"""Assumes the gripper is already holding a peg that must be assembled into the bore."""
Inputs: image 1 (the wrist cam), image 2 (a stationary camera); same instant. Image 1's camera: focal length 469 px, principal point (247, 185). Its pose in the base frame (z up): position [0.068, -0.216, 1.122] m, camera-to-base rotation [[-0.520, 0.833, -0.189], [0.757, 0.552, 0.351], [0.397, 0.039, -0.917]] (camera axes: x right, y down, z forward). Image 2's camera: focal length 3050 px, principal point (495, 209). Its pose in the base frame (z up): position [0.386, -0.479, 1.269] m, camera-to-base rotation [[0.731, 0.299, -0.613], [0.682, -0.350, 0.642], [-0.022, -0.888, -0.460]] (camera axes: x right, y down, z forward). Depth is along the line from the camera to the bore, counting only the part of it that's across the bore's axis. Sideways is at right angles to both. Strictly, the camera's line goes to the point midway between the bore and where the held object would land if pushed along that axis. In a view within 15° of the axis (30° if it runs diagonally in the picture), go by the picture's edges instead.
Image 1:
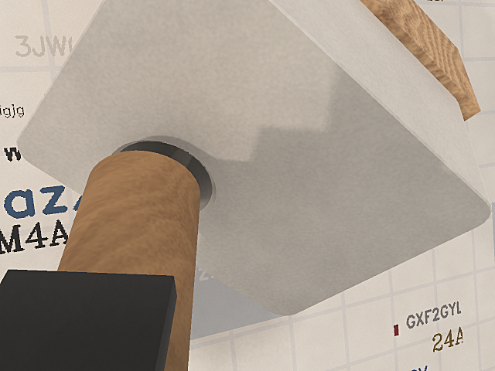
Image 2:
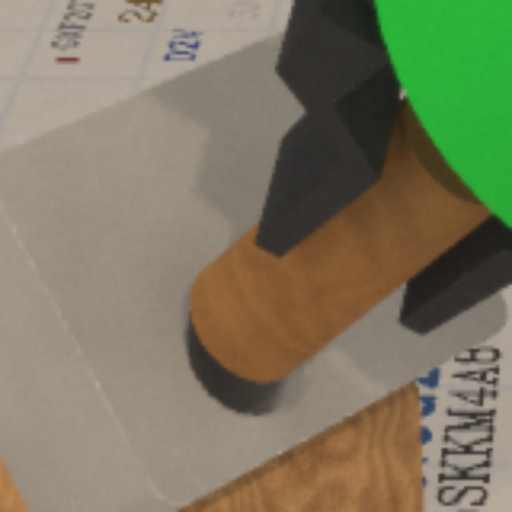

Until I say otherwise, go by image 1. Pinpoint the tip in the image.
(144, 193)

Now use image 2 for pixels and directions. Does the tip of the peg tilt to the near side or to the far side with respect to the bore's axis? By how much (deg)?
Near side, 8 deg

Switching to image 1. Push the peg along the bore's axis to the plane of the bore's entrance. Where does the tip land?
(156, 166)

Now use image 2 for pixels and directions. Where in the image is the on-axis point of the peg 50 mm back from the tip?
(426, 172)

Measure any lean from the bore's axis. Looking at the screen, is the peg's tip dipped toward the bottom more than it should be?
Yes

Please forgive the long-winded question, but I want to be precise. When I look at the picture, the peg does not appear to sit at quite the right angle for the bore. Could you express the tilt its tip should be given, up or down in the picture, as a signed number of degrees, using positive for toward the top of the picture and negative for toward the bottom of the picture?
+6°

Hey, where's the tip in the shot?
(247, 320)

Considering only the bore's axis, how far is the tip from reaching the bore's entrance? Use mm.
8 mm

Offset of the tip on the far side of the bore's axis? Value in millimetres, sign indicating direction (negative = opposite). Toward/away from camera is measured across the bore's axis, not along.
-3

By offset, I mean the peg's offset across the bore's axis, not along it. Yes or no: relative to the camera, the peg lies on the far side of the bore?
No

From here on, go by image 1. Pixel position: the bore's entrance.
(161, 185)

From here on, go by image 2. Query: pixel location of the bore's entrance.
(250, 348)

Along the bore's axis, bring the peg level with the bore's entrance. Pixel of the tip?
(223, 335)

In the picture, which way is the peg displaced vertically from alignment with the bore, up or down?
Up

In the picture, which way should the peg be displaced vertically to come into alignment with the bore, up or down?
Down

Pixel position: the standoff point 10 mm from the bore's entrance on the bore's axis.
(280, 330)

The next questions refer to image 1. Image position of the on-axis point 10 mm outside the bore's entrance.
(146, 218)

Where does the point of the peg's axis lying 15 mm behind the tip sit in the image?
(132, 254)

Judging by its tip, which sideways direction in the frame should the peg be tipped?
Right
